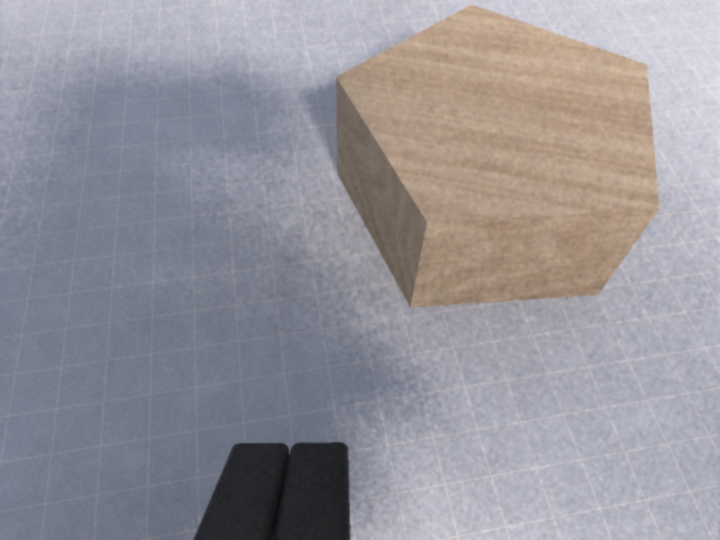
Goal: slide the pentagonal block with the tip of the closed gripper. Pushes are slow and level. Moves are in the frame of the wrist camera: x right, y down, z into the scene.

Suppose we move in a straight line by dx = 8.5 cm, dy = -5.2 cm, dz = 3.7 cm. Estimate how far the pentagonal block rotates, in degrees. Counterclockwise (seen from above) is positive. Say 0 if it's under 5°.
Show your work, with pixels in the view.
The push goes from (290, 475) to (636, 221).
In the view, it goes mostly right.
The center of mass is at (491, 157). Projected to the push's height, it's at (486, 172).
The push's line passes below the center of mass.
Pushing right, below the center of mass, turns it counterclockwise.
Answer: 24
